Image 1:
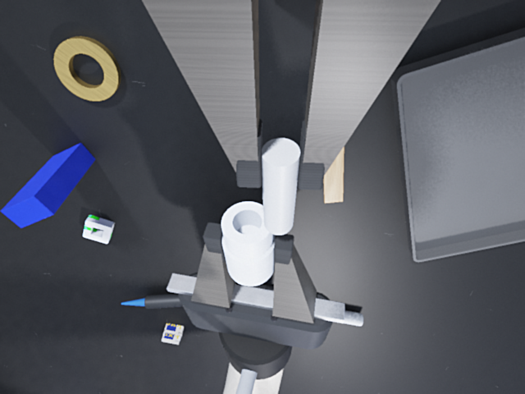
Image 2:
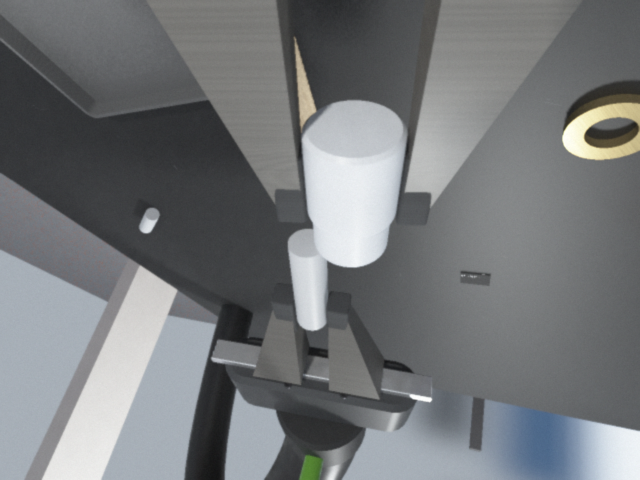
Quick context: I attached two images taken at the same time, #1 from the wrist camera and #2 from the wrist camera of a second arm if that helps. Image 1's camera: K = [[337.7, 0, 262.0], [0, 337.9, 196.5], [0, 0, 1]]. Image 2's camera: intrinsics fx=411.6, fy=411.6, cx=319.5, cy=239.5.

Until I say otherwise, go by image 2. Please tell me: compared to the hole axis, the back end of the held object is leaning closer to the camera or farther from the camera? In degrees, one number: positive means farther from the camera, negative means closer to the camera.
-3
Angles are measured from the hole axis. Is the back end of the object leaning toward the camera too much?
Yes
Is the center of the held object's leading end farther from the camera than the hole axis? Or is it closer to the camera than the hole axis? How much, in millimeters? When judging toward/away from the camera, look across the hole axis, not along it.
1.5 mm farther
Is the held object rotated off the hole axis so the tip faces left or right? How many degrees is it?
1 degree right
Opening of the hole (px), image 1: [247, 221]
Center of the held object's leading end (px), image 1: [278, 222]
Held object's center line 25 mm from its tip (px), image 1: [279, 192]
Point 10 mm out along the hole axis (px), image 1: [246, 210]
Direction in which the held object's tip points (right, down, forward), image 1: [0.02, 0.58, 0.82]
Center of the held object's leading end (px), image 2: [307, 242]
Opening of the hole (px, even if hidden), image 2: [350, 238]
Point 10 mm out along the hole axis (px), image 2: [350, 254]
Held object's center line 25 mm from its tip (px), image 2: [310, 282]
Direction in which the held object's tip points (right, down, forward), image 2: [-0.03, -0.68, -0.74]
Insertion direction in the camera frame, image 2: [-0.04, -0.64, -0.77]
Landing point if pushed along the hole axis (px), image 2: [306, 236]
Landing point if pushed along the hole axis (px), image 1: [278, 226]
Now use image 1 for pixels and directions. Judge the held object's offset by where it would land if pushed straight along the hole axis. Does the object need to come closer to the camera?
No.
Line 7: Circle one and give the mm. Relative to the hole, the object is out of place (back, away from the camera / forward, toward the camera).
Forward, toward the camera, 3.3 mm
